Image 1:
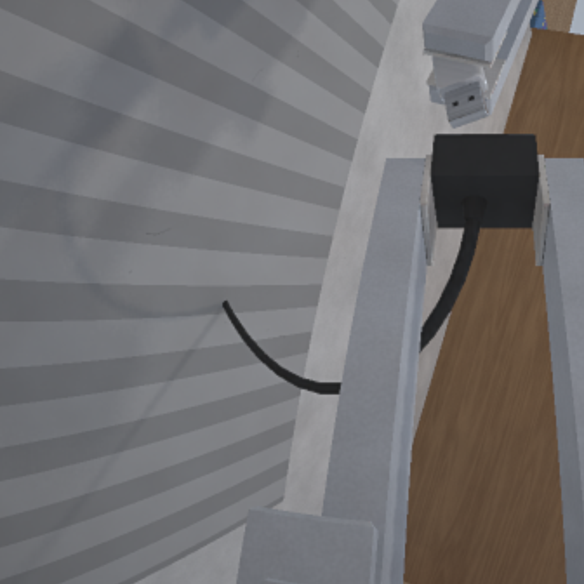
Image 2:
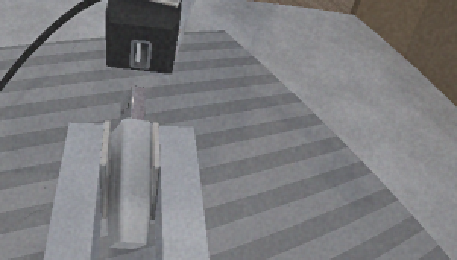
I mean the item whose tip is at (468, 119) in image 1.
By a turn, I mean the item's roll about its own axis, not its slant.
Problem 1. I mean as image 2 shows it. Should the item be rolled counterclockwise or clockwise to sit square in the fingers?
counterclockwise
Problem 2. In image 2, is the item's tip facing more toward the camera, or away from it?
away
